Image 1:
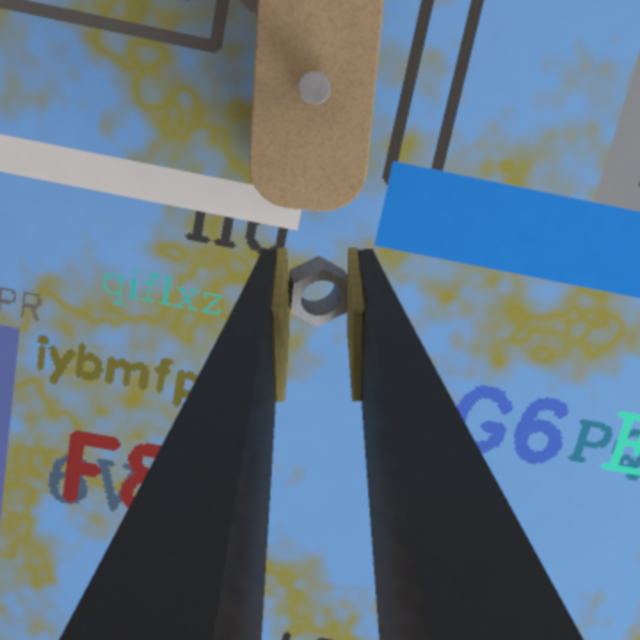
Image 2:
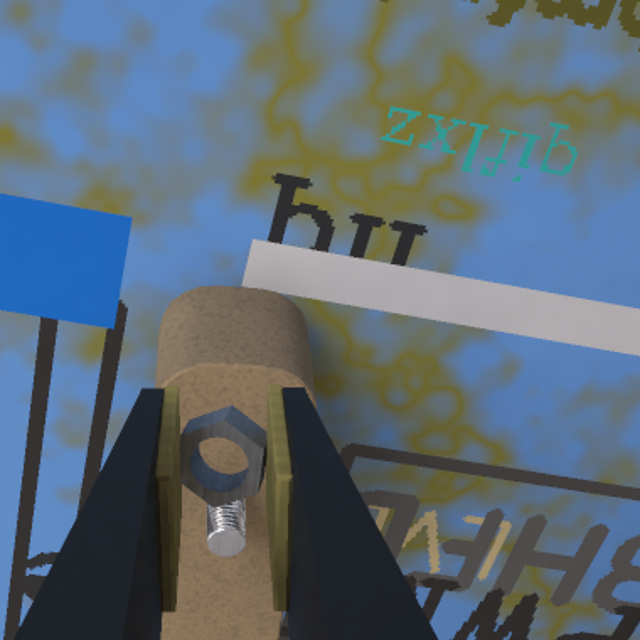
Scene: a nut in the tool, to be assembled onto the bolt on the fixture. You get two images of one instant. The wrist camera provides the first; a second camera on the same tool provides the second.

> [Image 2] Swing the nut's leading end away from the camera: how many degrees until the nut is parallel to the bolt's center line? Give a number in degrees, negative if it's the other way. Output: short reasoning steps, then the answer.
Leading end at (227, 447)
10 mm back along its center line: (211, 482)
If it were straight, that would be at (227, 504)
The difference has a component of 18.3 px nearer to the camera
At about 6.87 px/mm, that's 18.3 / 6.87 = 2.7 mm
Its rear end leans asin(2.7 / 10) = 16° that way, so its leading end points further from the camera
So: -16
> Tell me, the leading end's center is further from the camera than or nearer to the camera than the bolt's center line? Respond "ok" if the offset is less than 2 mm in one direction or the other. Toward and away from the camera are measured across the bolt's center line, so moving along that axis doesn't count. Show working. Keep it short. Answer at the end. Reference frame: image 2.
Leading end at (227, 447), bolt at (226, 543)
Gap along the axis ≈ 17.8 mm
Pushed straight on, it lands at (226, 361)
Its miss has a component of 181.0 px nearer to the camera
Scale that way ≈ 5.59 px/mm
Offset = 181.0 / 5.59 = 32.4 mm
So: Nearer
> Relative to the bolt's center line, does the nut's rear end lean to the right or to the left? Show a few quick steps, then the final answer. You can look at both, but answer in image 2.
Leading end at (227, 447)
10 mm back along its center line: (211, 482)
If it were straight, that would be at (227, 504)
The difference has a component of 16.6 px to the left
At about 9.09 px/mm, that's 16.6 / 9.09 = 1.8 mm
Its rear end leans asin(1.8 / 10) = 10° that way, so its leading end points to the right
So: Left
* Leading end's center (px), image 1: (315, 283)
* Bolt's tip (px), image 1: (314, 87)
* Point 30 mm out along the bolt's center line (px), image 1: (314, 87)
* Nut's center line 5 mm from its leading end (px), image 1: (320, 298)
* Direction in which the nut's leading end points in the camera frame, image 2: [0.18, -0.40, 0.90]
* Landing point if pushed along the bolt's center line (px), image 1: (315, 261)
